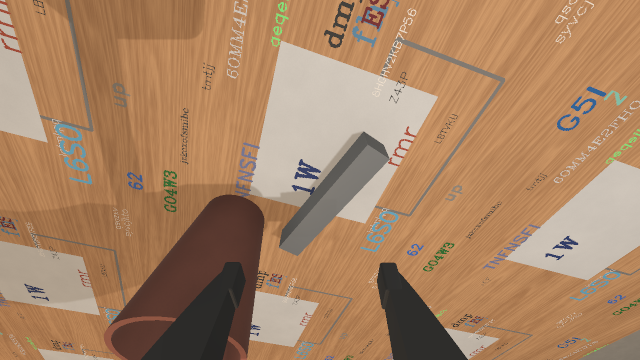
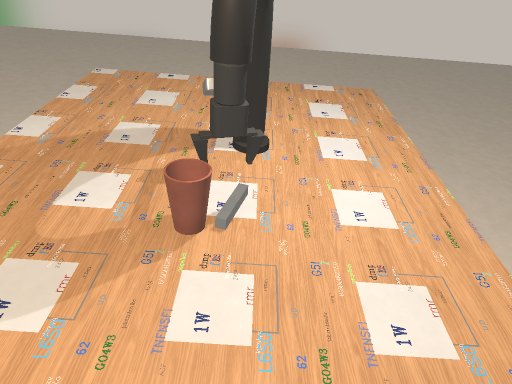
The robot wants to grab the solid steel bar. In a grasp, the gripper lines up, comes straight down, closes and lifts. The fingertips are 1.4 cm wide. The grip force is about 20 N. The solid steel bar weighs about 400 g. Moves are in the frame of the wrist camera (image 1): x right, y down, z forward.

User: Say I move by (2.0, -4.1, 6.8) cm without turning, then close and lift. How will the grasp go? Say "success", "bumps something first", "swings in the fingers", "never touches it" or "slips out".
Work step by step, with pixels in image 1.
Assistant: Open fingertips: (294, 189) and (384, 189)
Their height above the table: 0.9 cm
Way in: clear.
The fingers overlap it by 1.3 cm from their tips.
Width at the pads: 3.3 cm
Once gripped, the pads press on it about 5° from head-on.
Weight: about 400 g
Center of mass: (327, 200), 1.2 cm horizontally from the middle of where it's gripped
The pads can hold that.
Answer: success
